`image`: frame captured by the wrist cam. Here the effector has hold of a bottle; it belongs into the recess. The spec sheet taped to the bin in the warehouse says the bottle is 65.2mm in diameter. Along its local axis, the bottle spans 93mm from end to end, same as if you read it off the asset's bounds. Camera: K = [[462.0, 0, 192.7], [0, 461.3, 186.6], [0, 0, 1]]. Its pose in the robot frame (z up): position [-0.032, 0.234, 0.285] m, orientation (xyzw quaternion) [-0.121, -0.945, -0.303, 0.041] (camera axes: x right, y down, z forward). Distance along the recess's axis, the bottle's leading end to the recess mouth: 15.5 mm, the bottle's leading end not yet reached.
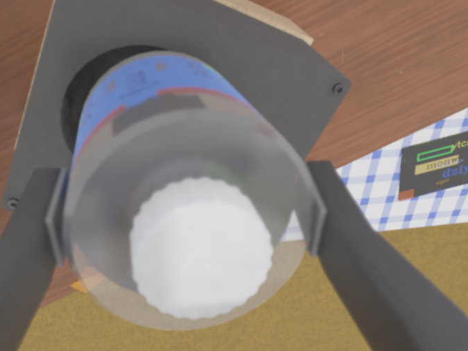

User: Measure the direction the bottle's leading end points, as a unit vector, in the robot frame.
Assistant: [0.05, 0.14, -0.99]
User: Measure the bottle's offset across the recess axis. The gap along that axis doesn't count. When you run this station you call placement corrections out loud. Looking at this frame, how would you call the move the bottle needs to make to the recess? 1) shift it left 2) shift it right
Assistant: 1
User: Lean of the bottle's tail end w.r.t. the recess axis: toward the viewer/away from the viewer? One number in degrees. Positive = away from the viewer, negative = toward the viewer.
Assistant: -9
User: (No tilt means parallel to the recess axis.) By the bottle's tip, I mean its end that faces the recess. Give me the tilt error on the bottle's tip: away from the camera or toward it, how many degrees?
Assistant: Away from the camera, 9°
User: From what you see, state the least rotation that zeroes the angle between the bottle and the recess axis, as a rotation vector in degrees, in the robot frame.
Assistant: [-8, 3, 0]
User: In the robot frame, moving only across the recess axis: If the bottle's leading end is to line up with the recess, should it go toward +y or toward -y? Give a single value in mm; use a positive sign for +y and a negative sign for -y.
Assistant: +1.3
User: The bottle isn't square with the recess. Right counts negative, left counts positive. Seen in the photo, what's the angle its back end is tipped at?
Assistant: -2°
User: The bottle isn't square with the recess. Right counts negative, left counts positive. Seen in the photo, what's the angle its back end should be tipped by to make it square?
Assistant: 2°
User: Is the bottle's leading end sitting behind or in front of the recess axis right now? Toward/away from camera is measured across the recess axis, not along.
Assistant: in front
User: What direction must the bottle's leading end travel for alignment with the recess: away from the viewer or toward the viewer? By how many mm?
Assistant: away, 2.2 mm
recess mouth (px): (141,122)
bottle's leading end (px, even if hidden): (162,132)
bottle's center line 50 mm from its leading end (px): (178,183)
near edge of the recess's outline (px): (127,45)
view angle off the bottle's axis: 20 degrees
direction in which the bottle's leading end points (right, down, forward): [-0.16, -0.43, 0.89]
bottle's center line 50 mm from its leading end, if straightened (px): (177,204)
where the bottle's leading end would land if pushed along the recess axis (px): (158,115)
